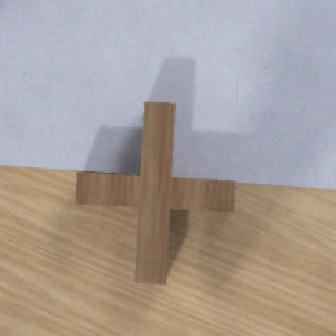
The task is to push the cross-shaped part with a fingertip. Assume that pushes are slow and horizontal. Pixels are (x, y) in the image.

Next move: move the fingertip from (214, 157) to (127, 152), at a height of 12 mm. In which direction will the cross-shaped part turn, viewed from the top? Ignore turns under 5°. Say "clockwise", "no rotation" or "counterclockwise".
counterclockwise
